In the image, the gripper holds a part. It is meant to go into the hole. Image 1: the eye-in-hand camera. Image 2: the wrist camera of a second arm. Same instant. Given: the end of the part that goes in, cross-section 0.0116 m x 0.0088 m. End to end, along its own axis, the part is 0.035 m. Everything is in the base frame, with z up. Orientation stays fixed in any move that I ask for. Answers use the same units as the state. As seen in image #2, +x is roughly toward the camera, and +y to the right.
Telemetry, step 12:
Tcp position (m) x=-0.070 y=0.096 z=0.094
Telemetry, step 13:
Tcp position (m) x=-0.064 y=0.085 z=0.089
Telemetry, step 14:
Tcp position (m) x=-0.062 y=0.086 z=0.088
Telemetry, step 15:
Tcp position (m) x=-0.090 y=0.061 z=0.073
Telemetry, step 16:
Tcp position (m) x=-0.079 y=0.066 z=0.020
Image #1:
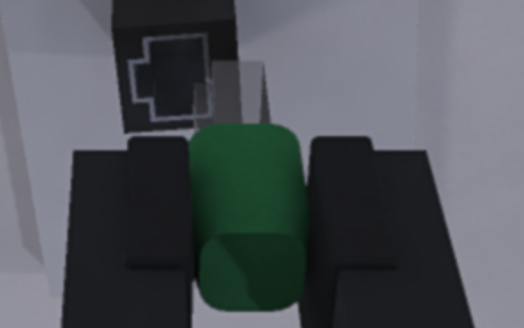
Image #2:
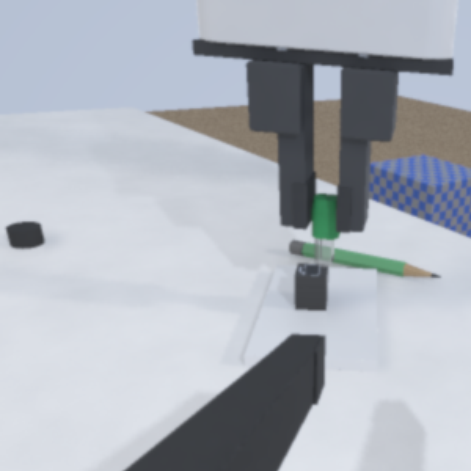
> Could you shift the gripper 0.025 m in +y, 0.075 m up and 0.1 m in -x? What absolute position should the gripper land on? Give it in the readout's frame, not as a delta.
x=-0.179 y=0.091 z=0.095
